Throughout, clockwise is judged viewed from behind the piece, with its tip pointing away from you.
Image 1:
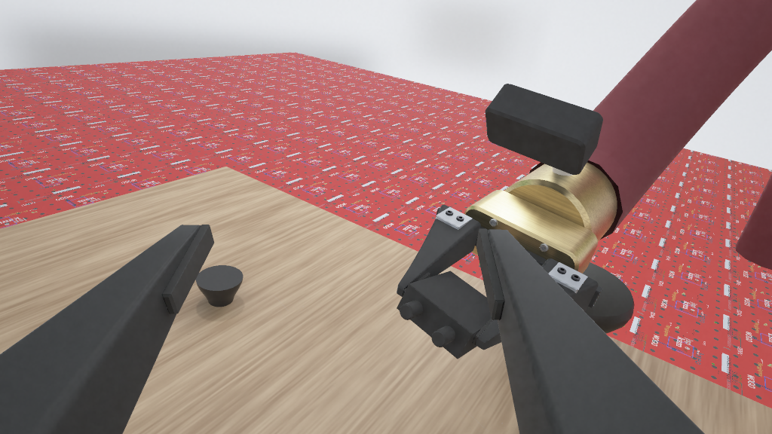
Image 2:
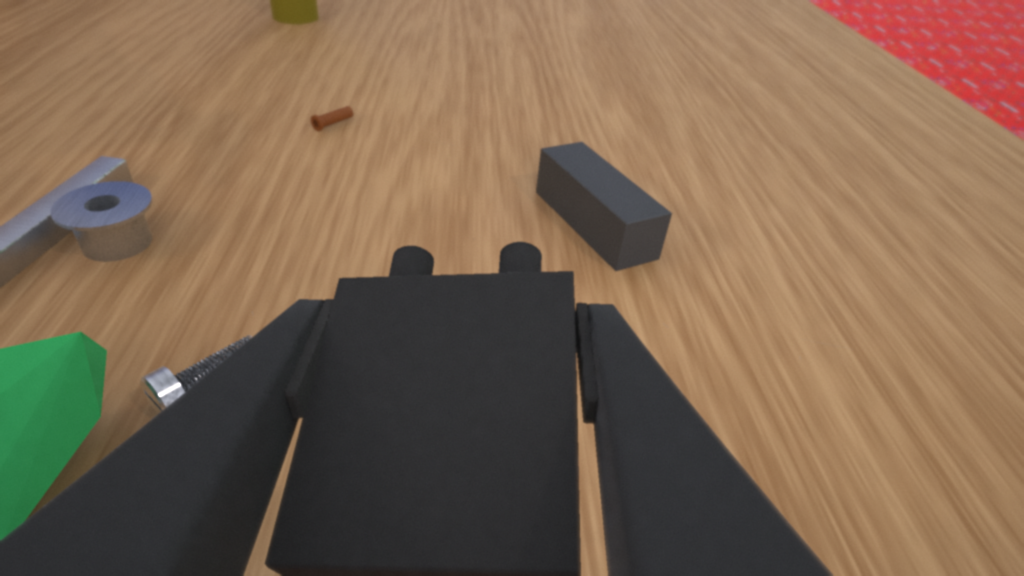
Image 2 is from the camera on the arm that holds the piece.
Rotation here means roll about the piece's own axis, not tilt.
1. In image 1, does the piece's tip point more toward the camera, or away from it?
Toward
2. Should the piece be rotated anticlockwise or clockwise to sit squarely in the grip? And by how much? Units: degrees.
Clockwise, 6°
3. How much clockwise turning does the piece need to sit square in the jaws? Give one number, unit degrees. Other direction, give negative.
6
